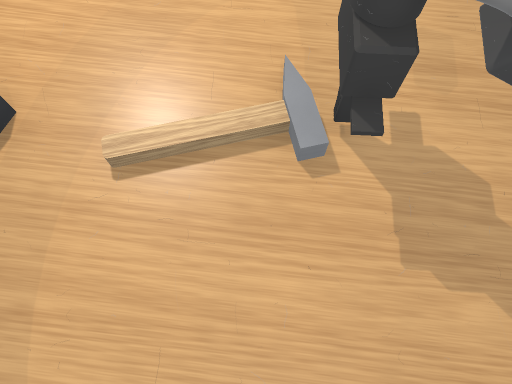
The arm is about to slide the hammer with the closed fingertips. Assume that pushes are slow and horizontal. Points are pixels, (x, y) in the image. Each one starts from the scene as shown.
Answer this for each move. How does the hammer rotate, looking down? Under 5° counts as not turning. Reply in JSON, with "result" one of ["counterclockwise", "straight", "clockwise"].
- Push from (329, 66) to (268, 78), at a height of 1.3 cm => {"result": "counterclockwise"}
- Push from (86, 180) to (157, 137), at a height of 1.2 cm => {"result": "clockwise"}
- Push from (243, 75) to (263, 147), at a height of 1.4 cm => {"result": "counterclockwise"}
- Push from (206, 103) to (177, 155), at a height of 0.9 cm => {"result": "counterclockwise"}
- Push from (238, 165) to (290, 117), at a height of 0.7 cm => {"result": "clockwise"}
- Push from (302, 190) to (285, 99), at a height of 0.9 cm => {"result": "straight"}
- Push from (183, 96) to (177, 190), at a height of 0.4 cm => {"result": "counterclockwise"}
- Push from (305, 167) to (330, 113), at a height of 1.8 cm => {"result": "counterclockwise"}
